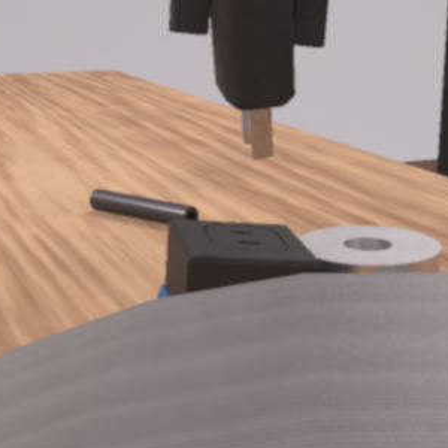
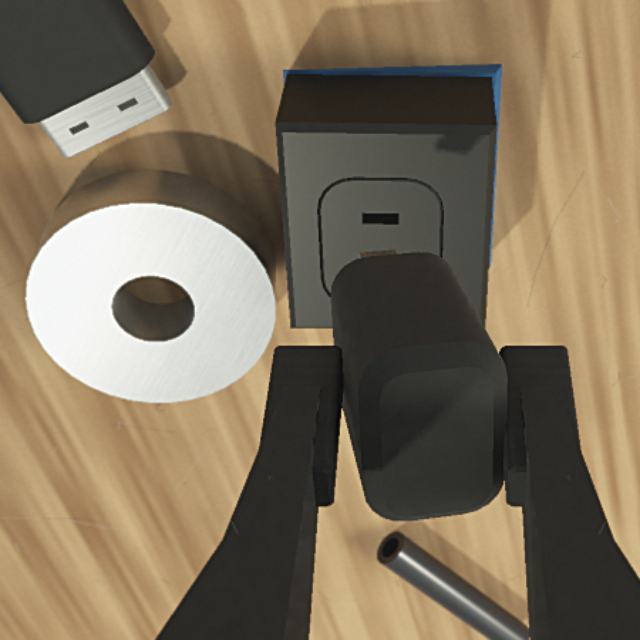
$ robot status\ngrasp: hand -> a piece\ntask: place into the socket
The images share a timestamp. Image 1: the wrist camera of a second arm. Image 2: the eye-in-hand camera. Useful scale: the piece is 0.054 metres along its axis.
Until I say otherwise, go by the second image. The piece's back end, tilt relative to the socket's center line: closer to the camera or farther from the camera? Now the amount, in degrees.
Closer, 12 degrees

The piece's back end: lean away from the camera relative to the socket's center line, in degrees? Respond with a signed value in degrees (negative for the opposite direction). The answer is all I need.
-12

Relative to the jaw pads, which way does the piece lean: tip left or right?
Left

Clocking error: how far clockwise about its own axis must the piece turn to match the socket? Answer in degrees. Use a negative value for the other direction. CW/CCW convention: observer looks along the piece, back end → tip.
1

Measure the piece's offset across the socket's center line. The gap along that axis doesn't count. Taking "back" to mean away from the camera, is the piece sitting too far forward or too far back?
too far forward

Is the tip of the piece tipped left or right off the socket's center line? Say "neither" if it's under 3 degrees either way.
Left

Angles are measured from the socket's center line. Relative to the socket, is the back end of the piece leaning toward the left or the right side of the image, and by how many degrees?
Toward the right side, 10 degrees
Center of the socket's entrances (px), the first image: (245, 237)
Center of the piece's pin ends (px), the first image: (258, 149)
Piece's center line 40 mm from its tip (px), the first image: (250, 12)
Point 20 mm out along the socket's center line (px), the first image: (250, 175)
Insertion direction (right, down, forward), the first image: [-0.11, 0.93, 0.36]
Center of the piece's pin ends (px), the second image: (378, 287)
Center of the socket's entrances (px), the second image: (380, 245)
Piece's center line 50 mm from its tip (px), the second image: (432, 430)
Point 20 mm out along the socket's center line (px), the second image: (377, 302)
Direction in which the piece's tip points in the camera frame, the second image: [-0.19, -0.44, 0.88]
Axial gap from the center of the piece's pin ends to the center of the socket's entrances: 29.8 mm
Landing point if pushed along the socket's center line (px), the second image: (383, 202)
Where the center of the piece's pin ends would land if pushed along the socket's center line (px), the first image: (249, 245)
